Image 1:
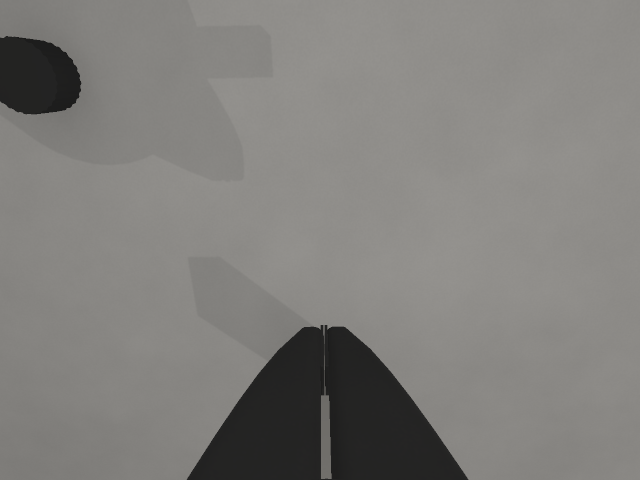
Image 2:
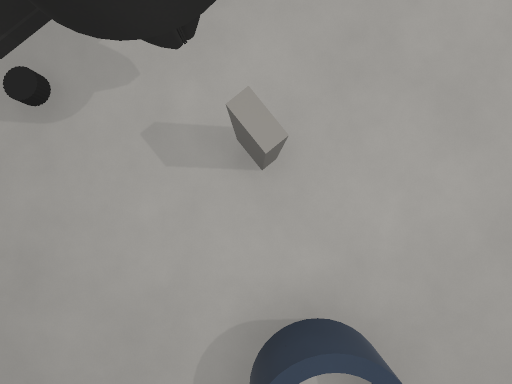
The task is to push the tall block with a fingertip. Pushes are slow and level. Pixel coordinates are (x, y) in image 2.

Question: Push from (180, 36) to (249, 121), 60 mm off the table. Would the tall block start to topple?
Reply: Yes.
